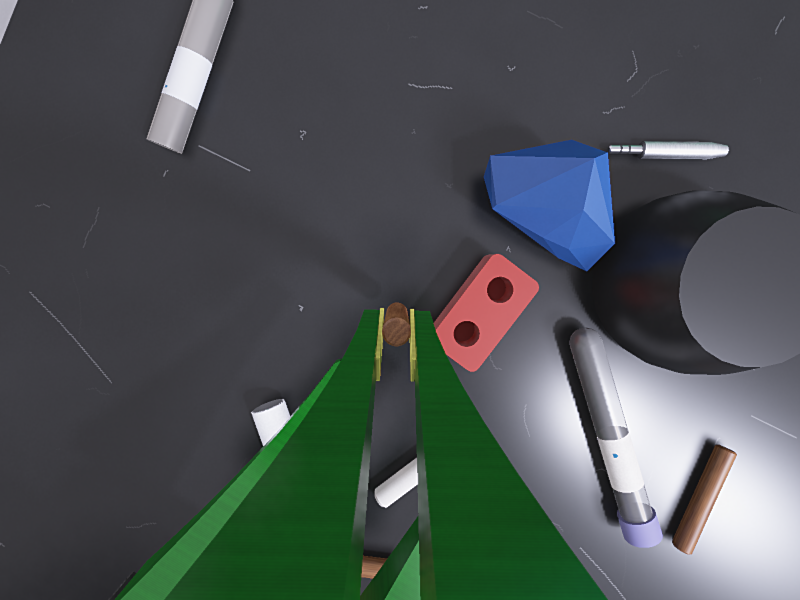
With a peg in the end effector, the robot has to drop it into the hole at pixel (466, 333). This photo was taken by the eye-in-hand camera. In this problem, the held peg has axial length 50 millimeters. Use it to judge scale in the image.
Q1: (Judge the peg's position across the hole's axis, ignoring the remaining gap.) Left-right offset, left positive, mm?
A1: 28.1 mm
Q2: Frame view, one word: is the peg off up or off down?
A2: up
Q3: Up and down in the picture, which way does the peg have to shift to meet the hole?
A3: Down
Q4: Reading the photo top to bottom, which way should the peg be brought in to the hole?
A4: Toward the bottom
